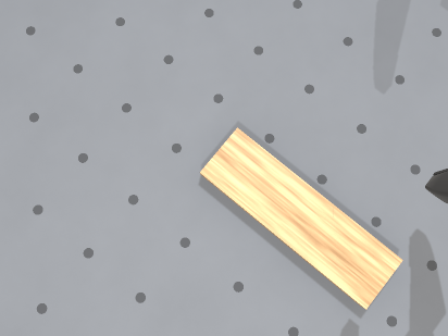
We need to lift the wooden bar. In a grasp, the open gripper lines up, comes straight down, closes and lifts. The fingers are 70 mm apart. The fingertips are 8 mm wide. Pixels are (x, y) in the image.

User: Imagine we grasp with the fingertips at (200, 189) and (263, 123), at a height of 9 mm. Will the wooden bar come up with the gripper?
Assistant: Yes
